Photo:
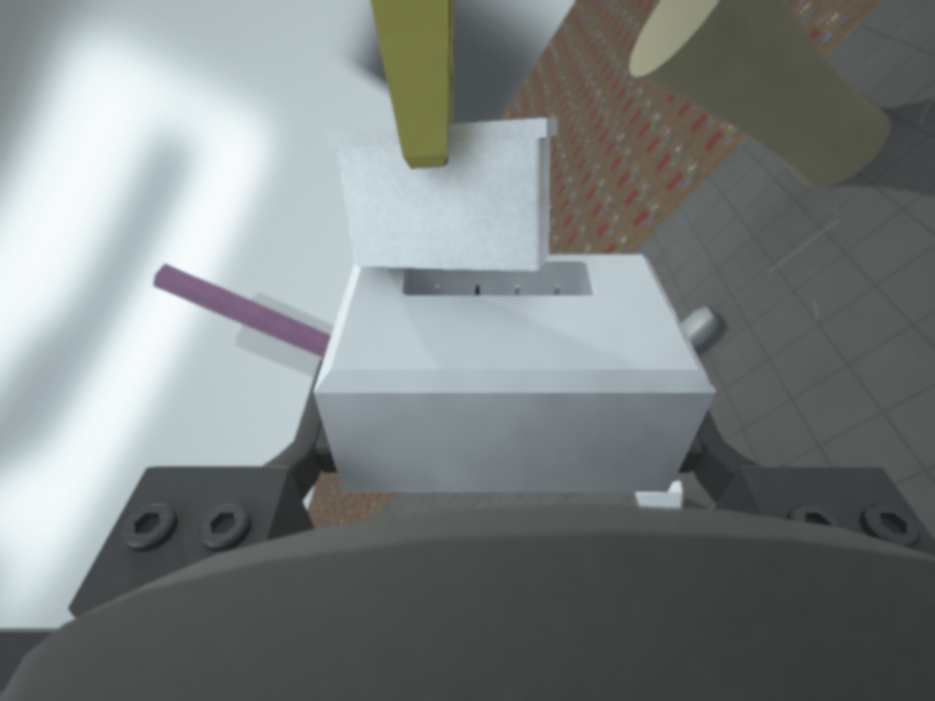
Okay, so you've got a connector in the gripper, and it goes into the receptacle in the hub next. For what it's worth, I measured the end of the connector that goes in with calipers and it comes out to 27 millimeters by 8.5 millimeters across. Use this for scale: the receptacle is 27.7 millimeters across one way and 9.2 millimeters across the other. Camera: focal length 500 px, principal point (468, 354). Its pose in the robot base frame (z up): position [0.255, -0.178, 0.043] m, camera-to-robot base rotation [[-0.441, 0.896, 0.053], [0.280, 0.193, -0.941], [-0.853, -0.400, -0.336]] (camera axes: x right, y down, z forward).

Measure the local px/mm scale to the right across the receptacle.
6.7
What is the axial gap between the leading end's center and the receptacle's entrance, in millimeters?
2.9
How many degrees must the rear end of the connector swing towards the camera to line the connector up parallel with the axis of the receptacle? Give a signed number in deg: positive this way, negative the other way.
+17
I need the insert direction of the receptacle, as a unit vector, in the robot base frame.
[0.70, -0.49, -0.52]
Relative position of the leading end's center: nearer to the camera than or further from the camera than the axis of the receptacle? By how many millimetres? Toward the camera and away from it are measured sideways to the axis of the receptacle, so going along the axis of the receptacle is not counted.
0.4 mm nearer
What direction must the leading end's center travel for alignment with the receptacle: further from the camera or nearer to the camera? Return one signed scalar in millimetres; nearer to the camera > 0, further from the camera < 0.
-0.4
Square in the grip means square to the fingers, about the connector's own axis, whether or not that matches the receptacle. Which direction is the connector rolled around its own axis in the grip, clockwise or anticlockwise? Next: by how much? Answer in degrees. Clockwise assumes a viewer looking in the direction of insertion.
17 deg clockwise
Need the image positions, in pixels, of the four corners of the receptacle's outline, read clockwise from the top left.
(407, 261), (585, 261), (597, 295), (401, 295)
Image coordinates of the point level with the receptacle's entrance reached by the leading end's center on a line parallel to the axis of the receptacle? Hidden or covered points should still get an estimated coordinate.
(451, 278)
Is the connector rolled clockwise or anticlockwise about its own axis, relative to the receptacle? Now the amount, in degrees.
16 deg clockwise
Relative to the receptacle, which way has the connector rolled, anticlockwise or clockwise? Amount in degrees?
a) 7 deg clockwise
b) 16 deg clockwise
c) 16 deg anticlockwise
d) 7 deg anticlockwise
b
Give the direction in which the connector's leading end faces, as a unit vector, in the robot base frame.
[0.81, -0.20, -0.55]
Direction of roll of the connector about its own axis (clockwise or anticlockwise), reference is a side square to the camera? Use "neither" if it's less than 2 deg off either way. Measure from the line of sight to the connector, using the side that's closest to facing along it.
Clockwise
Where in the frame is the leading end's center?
(451, 261)
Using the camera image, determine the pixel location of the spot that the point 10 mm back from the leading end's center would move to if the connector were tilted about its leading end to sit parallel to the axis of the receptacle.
(449, 195)
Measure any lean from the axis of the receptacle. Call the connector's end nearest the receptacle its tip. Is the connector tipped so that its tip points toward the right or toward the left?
Its tip points toward the right.
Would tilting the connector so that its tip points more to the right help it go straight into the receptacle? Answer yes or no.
no
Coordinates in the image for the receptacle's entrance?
(497, 277)
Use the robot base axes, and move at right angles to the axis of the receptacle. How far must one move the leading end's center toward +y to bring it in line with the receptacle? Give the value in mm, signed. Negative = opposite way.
+1.7
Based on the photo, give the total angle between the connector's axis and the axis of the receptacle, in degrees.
17
